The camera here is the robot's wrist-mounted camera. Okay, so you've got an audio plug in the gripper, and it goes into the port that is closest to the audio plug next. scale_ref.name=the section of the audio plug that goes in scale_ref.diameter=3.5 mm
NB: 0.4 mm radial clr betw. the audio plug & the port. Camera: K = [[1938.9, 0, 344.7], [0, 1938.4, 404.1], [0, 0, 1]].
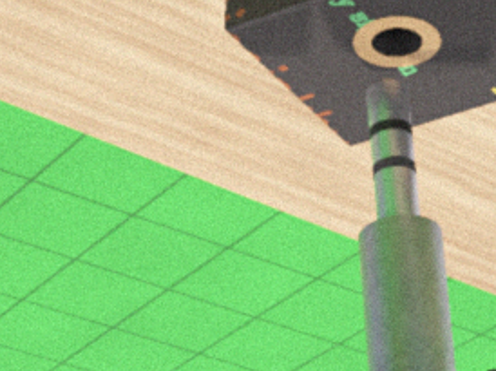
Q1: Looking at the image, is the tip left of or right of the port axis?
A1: left
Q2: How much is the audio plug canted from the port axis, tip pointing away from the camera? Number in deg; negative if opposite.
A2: 0
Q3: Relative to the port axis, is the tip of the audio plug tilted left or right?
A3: left
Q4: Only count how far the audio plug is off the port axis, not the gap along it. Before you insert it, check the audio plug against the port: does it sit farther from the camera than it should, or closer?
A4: Farther
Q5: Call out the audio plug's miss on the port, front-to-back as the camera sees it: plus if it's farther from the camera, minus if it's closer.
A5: +3 mm
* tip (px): [386, 86]
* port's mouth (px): [397, 42]
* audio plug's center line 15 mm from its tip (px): [401, 246]
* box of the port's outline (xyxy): [371, 26, 422, 56]
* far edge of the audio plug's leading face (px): [387, 94]
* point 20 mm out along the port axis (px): [402, 258]
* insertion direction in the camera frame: [-0.01, -0.91, 0.41]
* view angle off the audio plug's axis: 57°
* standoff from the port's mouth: 0.002 m
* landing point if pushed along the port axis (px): [386, 65]
